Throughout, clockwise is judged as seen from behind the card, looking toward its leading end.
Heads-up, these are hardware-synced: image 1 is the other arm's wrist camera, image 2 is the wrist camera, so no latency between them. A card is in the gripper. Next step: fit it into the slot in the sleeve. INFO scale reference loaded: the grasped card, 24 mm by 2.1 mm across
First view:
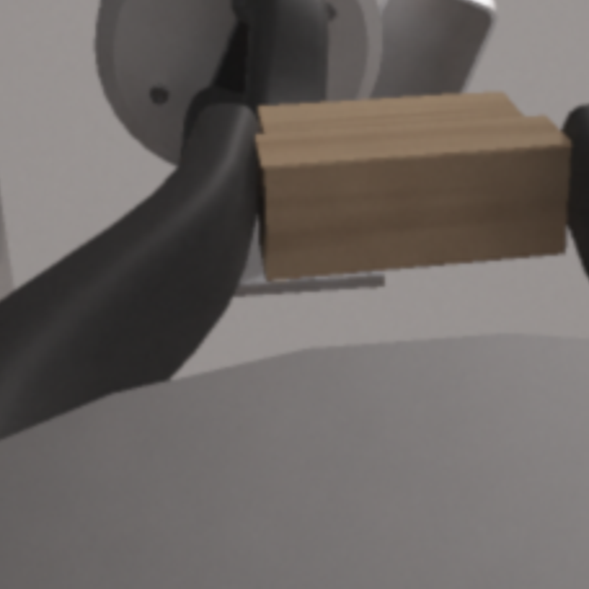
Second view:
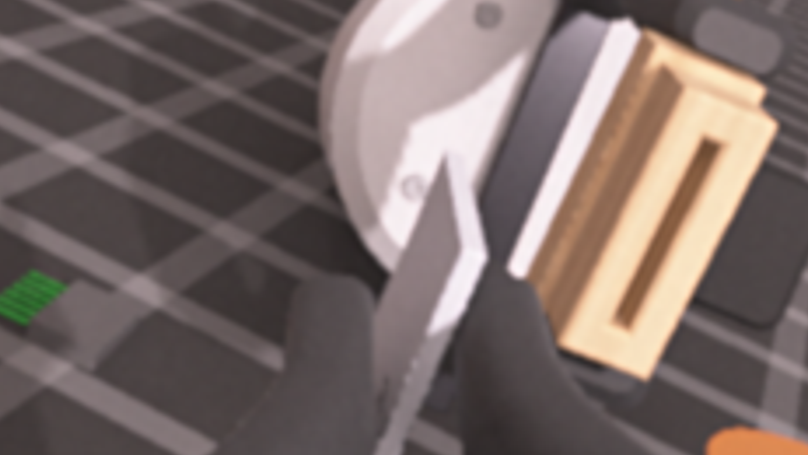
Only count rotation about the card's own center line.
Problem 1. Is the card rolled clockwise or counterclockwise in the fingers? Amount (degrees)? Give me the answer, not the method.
21° clockwise

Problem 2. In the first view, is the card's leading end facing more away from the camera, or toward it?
toward

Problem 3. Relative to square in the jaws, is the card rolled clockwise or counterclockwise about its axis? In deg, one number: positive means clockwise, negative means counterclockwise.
21
